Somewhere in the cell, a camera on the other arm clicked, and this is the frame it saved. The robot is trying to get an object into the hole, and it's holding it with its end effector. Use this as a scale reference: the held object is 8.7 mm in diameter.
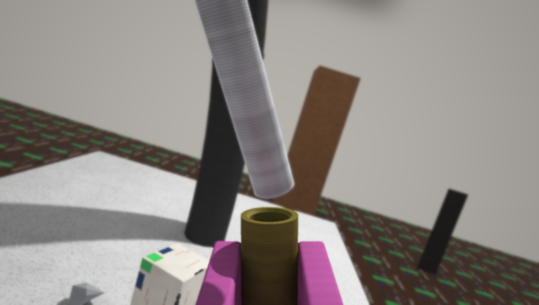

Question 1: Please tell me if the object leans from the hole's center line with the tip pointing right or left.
Right

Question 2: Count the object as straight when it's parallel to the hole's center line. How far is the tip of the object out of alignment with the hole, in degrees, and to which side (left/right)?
14.3 degrees, right

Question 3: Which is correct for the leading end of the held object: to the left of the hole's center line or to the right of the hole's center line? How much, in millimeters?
Right, 1.0 mm

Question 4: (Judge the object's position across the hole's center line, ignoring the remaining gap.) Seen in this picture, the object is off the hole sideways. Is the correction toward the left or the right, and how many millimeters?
Toward the left, 1.0 mm

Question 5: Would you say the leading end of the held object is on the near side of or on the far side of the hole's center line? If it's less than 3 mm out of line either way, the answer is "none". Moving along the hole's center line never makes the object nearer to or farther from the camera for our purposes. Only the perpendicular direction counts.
Near side

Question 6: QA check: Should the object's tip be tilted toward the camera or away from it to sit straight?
The tip should be tilted 15.5° toward the camera.

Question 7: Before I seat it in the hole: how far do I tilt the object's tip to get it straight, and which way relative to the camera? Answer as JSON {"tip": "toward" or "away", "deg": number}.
{"tip": "toward", "deg": 15.5}
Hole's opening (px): [269, 214]
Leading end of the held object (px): [274, 187]
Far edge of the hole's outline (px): [269, 209]
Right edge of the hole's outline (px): [289, 214]
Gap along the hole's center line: 7.4 mm
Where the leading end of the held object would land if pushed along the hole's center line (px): [274, 221]
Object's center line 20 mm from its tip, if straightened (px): [274, 92]
